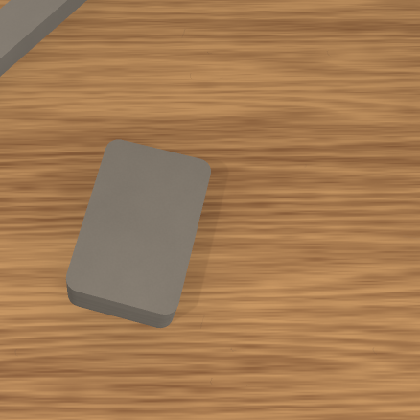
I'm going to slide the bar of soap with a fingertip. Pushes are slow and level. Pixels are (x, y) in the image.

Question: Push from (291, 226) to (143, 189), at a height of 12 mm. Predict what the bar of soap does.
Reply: It slides, and turns counterclockwise by about 45° (seen from above).
